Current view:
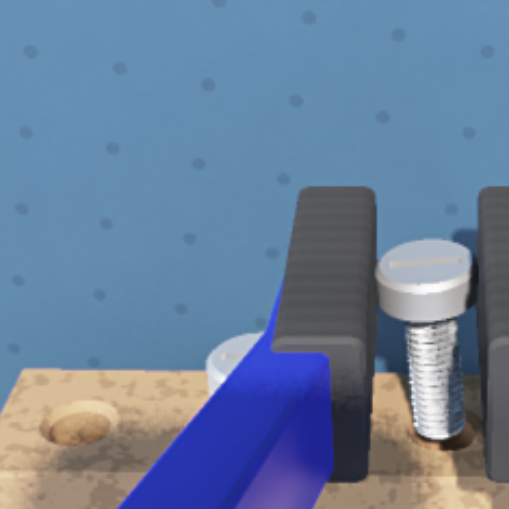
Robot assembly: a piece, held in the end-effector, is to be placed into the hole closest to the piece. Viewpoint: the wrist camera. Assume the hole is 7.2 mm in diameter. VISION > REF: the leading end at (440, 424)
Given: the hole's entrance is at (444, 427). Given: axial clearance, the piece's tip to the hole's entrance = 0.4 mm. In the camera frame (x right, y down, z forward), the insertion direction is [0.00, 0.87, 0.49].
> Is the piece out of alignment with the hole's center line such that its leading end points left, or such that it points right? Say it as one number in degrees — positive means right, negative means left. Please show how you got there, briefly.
Leading end at (440, 424)
20 mm back along its center line: (427, 276)
If it were straight, that would be at (441, 275)
The difference has a component of 14.3 px left
At about 9.13 px/mm, that's 14.3 / 9.13 = 1.6 mm
Its back end leans asin(1.6 / 20) = 5° that way, so its leading end points right
So: 5
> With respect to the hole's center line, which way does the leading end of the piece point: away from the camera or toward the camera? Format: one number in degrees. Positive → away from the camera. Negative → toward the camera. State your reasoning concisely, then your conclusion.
Leading end at (440, 424)
20 mm back along its center line: (427, 276)
If it were straight, that would be at (441, 275)
The difference has a component of 0.6 px toward the camera
At about 4.48 px/mm, that's 0.6 / 4.48 = 0.1 mm
Its back end leans asin(0.1 / 20) = 0° that way
So: 0
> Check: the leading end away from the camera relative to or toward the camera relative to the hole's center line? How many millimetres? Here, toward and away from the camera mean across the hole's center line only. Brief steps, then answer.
Leading end at (440, 424), hole at (444, 427)
Gap along the axis ≈ 0.4 mm
Pushed straight in, it lands at (440, 427)
Its miss has a component of 0.1 px away from the camera
Scale that way ≈ 5.02 px/mm
Offset = 0.1 / 5.02 = 0.0 mm
So: 0.0 mm
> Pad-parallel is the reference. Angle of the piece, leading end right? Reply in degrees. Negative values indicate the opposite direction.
4
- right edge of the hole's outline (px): (475, 427)
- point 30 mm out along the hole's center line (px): (446, 196)
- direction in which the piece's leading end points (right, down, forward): [0.08, 0.87, 0.49]
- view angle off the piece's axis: 54°
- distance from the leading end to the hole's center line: 0.5 mm
